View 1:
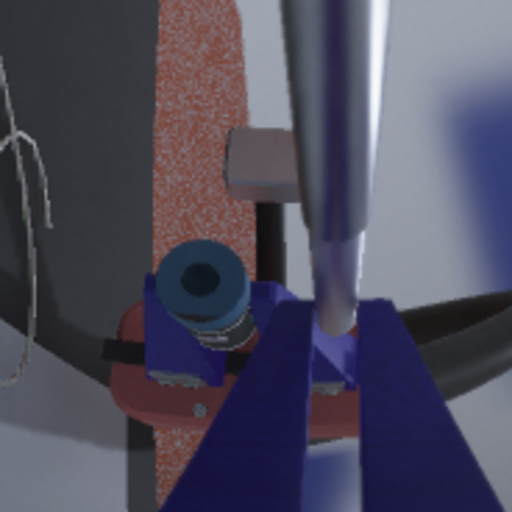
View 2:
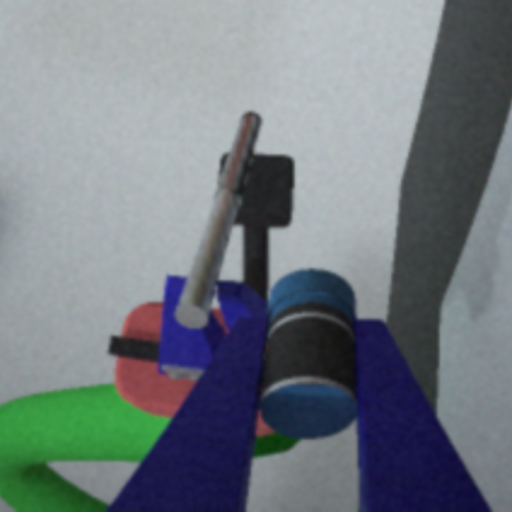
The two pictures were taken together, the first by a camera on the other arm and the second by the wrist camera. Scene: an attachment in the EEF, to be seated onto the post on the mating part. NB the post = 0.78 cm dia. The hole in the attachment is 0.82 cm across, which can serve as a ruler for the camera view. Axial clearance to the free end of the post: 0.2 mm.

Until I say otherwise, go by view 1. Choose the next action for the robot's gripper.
Move the attachment 24 mm right and 17 mm towards the camera. Then slide it straight on.
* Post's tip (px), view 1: [335, 318]
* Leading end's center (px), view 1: [200, 279]
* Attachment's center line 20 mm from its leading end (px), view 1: [214, 303]
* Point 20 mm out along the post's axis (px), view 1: [335, 338]
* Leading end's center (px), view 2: [312, 300]
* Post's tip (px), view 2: [191, 317]
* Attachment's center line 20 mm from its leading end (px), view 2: [310, 359]
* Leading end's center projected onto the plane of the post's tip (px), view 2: [312, 300]
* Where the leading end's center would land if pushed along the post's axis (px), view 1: [200, 279]
